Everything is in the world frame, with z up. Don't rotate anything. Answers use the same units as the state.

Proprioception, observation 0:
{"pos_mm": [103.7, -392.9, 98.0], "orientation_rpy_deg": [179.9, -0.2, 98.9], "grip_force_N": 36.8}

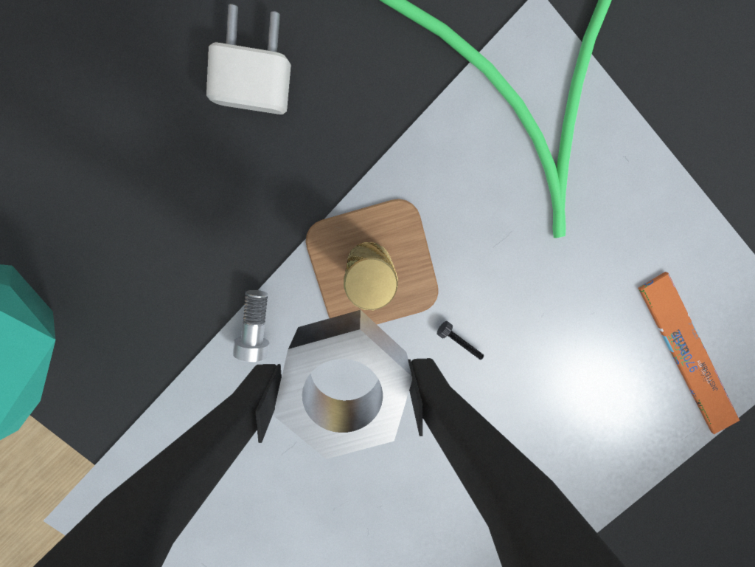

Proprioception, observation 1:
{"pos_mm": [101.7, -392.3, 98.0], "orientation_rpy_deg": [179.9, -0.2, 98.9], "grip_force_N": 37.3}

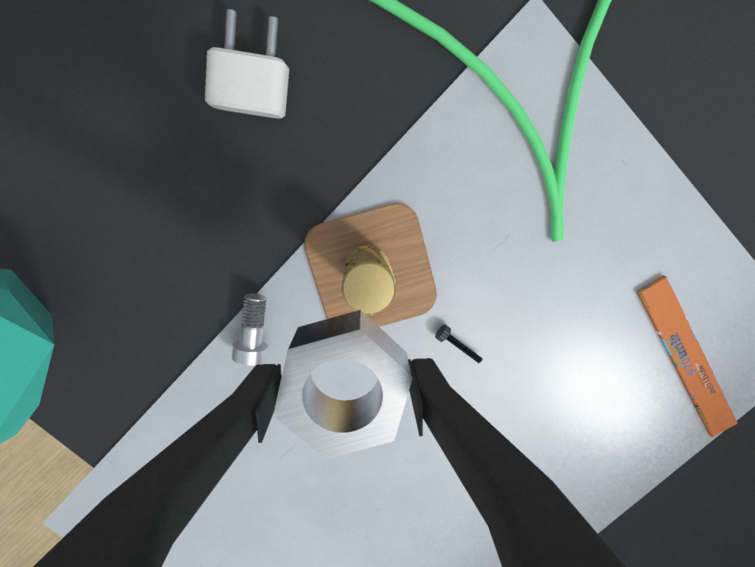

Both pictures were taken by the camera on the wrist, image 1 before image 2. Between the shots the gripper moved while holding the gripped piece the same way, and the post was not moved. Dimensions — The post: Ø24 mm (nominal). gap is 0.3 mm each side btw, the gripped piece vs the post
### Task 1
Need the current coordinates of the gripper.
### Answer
[101.7, -392.3, 98.0]
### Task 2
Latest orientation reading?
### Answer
[179.9, -0.2, 98.9]
